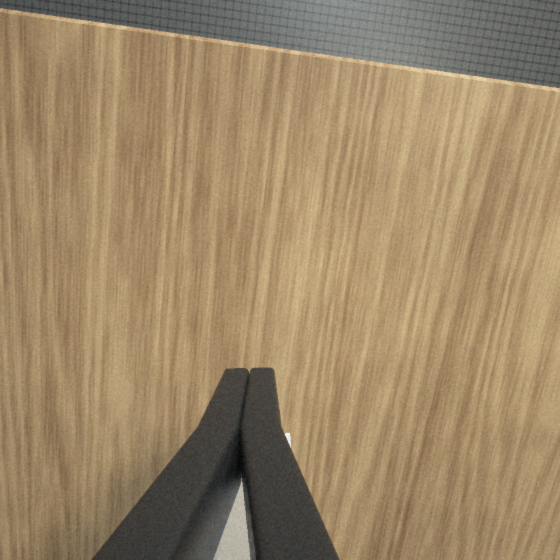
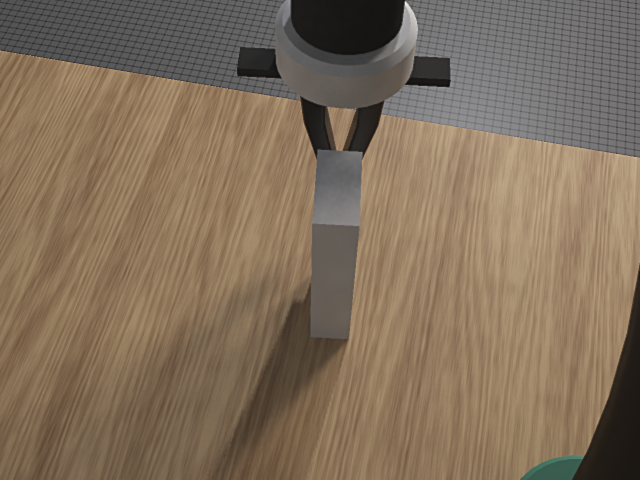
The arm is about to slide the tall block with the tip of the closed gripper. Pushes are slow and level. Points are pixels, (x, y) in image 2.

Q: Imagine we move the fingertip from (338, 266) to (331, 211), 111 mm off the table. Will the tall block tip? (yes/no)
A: yes
